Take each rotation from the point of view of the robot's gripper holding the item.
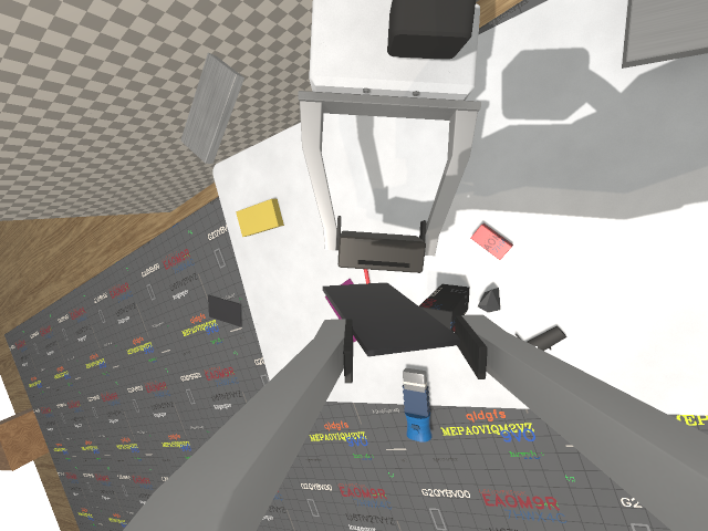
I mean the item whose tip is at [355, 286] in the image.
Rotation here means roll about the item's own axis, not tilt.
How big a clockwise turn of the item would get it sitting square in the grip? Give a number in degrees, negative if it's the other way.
-4.8
